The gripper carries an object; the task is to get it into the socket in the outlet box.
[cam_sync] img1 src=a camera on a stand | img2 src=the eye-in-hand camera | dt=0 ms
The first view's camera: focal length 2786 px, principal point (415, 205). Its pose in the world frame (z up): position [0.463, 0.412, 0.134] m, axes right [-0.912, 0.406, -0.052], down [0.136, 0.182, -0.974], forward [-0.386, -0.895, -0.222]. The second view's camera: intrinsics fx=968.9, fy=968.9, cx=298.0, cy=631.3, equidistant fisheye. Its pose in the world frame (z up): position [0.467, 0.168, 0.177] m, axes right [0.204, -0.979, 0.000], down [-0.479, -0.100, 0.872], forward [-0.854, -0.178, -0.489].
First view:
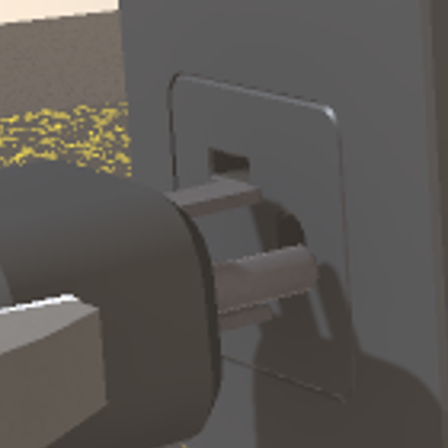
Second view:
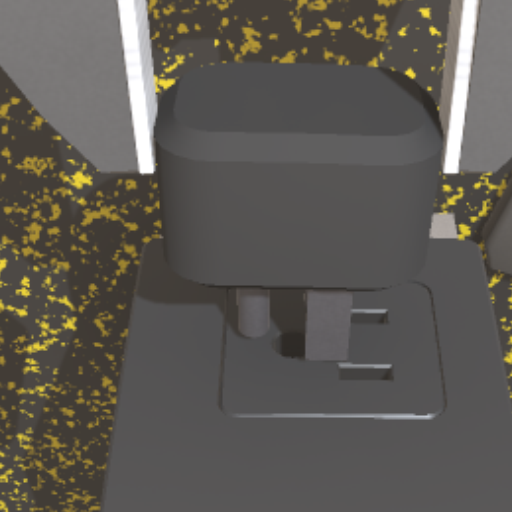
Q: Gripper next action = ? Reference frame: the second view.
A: Move the object 6 mm right and 1 mm towards the camera. Then guide it straight in.
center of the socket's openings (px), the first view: (258, 233)
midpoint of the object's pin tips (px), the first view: (278, 256)
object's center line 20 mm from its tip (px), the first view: (108, 297)
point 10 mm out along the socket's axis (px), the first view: (177, 250)
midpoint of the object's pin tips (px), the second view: (291, 330)
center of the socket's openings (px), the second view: (330, 343)
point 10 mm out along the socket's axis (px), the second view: (332, 294)
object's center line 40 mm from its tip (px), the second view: (299, 103)
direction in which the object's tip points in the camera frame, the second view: [-0.03, 0.51, 0.86]
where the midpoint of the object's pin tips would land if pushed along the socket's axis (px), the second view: (291, 337)
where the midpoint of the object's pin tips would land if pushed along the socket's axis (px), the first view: (290, 254)
